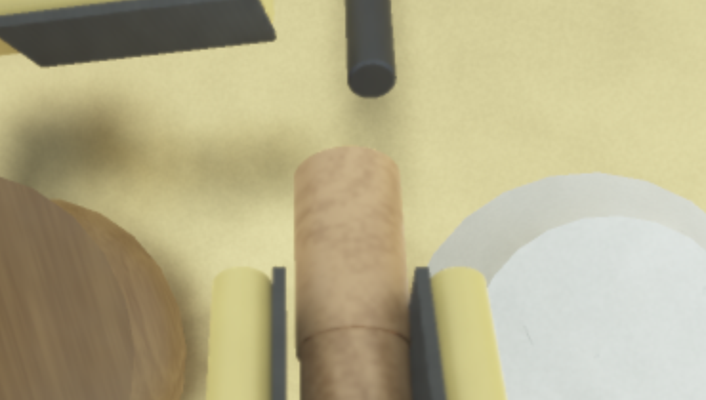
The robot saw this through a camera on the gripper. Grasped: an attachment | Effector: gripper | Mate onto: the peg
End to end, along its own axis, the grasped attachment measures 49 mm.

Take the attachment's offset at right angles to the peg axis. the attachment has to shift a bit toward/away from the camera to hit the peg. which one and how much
toward, 7.3 mm

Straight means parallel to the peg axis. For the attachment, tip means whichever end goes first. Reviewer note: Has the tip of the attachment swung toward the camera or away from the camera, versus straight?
The tip has swung 9° toward the camera.

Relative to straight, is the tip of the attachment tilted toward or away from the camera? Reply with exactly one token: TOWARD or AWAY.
TOWARD

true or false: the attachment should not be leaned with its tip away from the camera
false

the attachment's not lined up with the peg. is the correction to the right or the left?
to the right
